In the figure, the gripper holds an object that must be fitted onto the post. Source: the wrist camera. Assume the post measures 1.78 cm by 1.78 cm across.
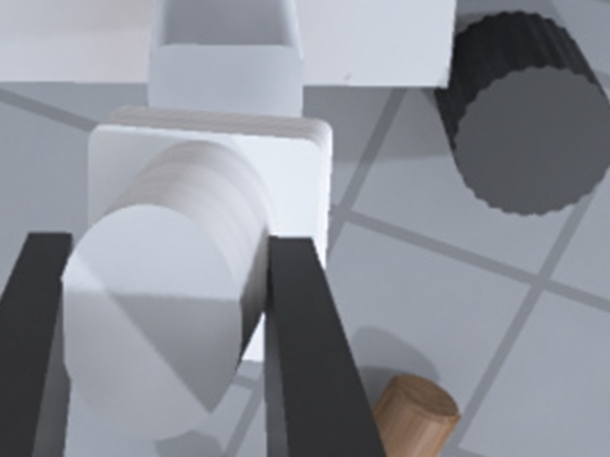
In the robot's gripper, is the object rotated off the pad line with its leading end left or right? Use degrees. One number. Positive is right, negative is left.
11

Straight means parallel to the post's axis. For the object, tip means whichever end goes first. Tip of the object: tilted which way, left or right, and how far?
10° to the right

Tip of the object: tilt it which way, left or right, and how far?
10° to the left

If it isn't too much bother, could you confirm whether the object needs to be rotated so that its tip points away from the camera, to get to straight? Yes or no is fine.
No

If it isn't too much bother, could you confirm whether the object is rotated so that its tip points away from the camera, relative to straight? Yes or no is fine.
Yes

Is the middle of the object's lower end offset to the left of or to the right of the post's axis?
left

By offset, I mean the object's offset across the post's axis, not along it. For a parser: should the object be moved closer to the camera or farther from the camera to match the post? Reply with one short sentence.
It should be moved closer to the camera.

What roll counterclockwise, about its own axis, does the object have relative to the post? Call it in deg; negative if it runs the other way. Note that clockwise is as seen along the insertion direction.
0
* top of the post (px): (224, 118)
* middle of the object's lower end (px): (216, 219)
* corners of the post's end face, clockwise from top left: (148, 44), (305, 45), (298, 189), (147, 186)
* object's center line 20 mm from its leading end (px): (178, 278)
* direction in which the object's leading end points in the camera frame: [0.23, -0.31, 0.92]
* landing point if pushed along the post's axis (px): (215, 137)
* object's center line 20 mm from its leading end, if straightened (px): (218, 311)
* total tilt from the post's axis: 14°
